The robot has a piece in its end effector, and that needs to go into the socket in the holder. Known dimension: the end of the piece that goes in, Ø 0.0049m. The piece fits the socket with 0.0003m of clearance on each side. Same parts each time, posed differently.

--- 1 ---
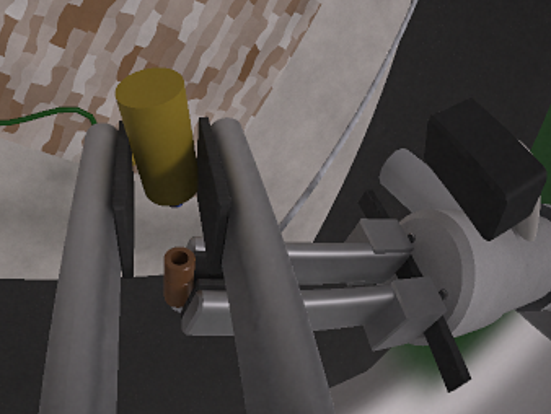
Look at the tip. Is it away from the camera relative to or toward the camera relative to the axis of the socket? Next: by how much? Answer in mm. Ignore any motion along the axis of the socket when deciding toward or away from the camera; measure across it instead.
2.7 mm away
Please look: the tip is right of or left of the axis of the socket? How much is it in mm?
1.5 mm left
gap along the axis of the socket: 22.5 mm

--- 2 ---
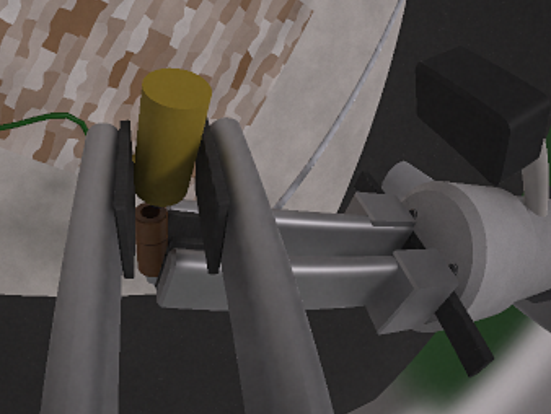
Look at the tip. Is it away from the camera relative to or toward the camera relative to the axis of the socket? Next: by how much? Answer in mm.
0.1 mm away
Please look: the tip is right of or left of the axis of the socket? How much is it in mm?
2.1 mm right
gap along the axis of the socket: 3.6 mm

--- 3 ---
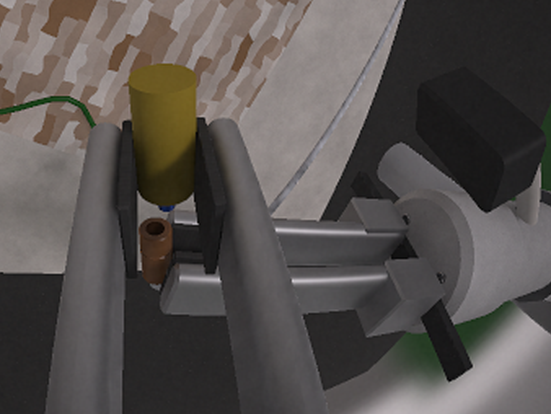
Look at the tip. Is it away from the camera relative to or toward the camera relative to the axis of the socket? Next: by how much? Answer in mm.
1.8 mm toward
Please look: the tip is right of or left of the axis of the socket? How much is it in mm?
3.4 mm right
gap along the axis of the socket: 11.3 mm
